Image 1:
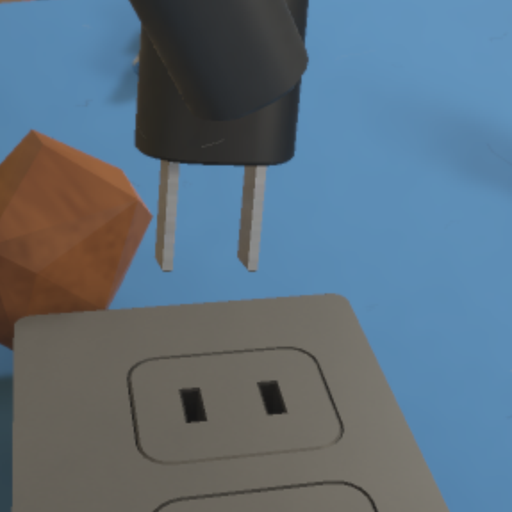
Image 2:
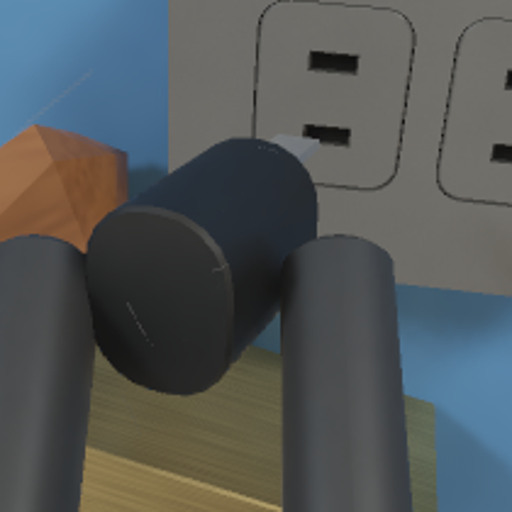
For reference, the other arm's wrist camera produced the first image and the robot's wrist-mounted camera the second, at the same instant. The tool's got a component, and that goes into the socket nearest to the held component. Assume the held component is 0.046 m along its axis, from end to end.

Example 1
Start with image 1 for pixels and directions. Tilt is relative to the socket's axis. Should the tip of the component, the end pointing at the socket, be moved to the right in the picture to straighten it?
Yes

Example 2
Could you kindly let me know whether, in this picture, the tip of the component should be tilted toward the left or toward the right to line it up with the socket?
The tip should be tilted toward the right.

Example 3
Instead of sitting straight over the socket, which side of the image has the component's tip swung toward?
Left

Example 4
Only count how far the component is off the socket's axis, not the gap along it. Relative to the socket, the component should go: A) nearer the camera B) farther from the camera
A

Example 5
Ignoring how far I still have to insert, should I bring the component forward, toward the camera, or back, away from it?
I should bring it forward.

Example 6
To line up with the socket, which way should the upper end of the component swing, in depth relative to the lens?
Toward the lens

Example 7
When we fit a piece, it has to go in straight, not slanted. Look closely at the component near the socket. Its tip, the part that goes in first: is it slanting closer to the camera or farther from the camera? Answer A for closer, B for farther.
A

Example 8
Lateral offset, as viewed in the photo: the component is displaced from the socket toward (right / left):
Left

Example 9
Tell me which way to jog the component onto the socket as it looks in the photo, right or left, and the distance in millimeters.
Right, 4.9 millimeters
